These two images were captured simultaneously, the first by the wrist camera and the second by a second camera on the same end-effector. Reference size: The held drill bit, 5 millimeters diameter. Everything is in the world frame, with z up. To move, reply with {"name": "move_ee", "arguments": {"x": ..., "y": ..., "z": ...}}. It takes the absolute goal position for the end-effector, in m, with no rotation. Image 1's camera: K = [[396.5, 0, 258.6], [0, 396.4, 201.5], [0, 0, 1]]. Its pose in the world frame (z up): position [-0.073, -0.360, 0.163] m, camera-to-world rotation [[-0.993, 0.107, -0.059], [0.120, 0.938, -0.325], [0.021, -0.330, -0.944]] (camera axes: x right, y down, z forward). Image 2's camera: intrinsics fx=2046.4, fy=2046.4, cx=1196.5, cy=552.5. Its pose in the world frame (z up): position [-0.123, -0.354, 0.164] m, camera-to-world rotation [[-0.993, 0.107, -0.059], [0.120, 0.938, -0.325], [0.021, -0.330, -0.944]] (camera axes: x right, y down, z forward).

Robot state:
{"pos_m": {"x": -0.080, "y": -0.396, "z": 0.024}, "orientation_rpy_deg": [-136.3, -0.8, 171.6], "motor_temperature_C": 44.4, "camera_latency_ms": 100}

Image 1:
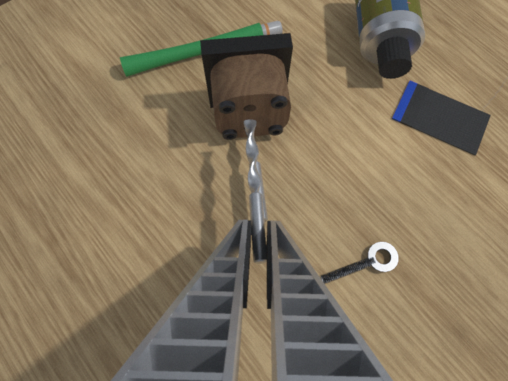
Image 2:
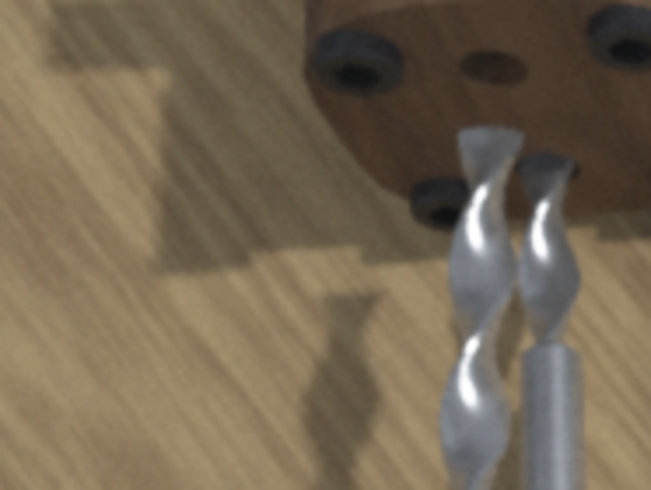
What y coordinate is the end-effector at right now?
-0.396
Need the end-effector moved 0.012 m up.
{"name": "move_ee", "arguments": {"x": -0.080, "y": -0.396, "z": 0.036}}
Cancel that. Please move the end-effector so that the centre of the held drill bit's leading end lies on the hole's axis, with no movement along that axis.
{"name": "move_ee", "arguments": {"x": -0.081, "y": -0.396, "z": 0.025}}
